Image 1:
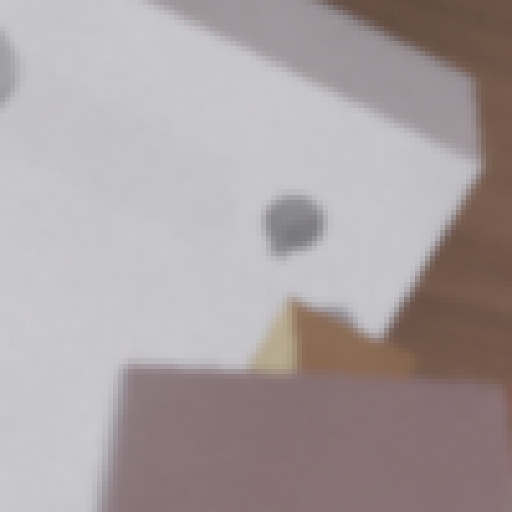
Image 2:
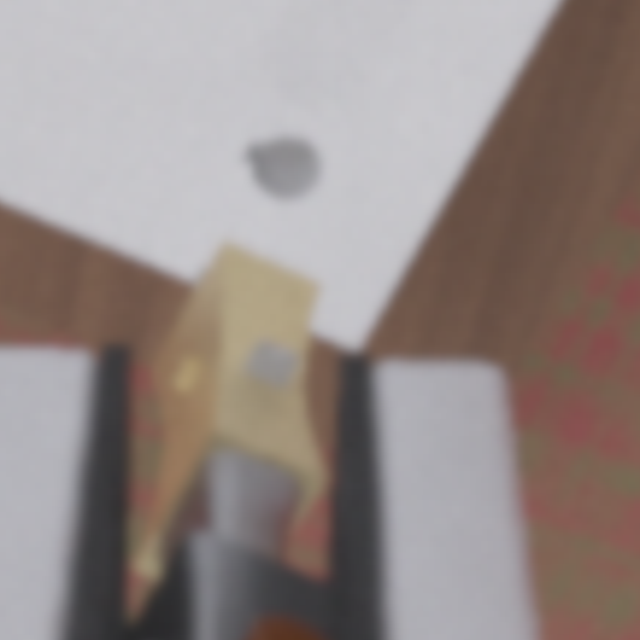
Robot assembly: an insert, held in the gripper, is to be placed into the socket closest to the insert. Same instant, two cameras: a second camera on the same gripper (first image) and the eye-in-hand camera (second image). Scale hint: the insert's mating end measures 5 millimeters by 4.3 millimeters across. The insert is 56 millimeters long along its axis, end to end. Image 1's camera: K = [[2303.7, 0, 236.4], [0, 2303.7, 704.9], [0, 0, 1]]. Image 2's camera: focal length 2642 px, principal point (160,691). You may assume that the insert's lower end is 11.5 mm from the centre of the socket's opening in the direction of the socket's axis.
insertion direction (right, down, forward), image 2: [0.04, -0.59, 0.80]
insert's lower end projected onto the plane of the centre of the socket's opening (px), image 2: (239,209)
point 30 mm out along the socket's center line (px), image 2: (286,390)
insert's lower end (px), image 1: (330,330)
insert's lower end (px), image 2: (237,288)
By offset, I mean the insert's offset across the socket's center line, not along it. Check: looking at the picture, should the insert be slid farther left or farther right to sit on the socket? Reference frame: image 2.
Farther right
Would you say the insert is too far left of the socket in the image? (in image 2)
Yes
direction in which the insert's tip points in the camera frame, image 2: [0.04, -0.59, 0.80]
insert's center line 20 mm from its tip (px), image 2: (231,448)
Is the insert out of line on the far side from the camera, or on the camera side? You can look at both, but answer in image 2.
On the far side from the camera, 3 mm.
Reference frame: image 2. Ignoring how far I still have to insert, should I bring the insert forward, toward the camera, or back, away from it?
I should bring it forward.
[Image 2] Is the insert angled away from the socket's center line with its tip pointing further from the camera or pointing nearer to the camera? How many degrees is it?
0°
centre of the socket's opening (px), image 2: (286,168)
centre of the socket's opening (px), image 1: (294,222)
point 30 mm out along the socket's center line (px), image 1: (282,416)
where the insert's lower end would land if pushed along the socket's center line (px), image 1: (332,261)
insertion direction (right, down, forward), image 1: [0.05, -0.60, 0.80]
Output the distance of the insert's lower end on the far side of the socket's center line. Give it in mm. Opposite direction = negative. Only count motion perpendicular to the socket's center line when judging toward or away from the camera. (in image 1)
3
